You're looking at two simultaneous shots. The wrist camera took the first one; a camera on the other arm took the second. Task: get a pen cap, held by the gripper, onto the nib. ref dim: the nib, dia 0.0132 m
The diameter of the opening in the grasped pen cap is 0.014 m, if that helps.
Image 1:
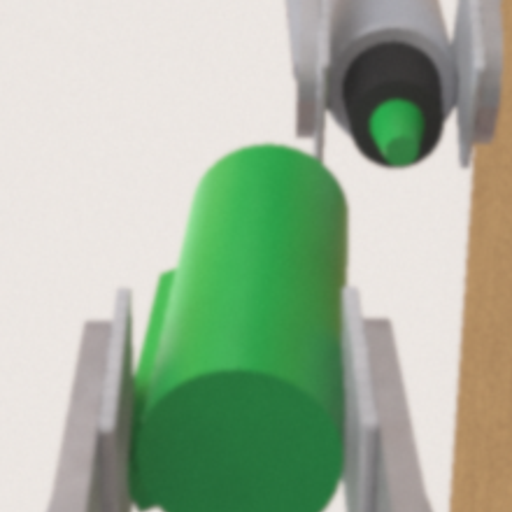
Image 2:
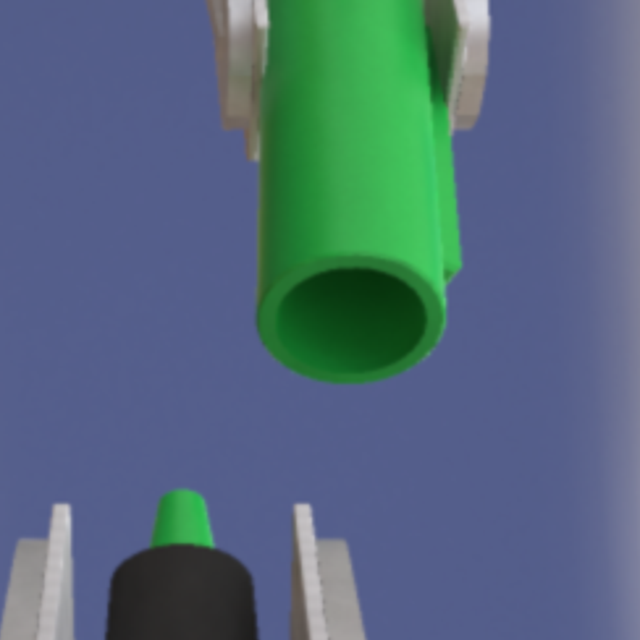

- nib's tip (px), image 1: (401, 151)
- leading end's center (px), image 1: (269, 216)
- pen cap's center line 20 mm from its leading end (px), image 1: (259, 300)
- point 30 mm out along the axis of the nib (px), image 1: (417, 259)
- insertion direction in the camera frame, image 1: [0.03, -0.46, 0.89]
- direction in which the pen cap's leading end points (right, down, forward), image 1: [0.07, -0.46, 0.88]
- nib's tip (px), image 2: (181, 504)
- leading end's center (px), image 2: (350, 322)
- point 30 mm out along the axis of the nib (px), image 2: (180, 261)
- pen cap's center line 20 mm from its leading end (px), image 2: (346, 179)
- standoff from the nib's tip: 21.3 mm
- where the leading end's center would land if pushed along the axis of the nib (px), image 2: (365, 500)
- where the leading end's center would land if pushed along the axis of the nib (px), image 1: (271, 144)
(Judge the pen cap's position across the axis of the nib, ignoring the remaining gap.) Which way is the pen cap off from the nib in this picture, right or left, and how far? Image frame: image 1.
Left, 15.5 mm
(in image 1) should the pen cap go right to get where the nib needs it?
yes
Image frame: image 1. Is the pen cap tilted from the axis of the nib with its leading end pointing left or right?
right
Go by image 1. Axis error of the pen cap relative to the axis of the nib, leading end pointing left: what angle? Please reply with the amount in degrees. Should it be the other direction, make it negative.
-2
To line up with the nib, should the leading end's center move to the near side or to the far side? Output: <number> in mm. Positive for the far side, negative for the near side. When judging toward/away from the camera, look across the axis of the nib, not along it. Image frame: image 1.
2.1
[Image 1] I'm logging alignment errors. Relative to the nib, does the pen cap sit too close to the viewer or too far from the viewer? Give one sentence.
It sits too close to the viewer.
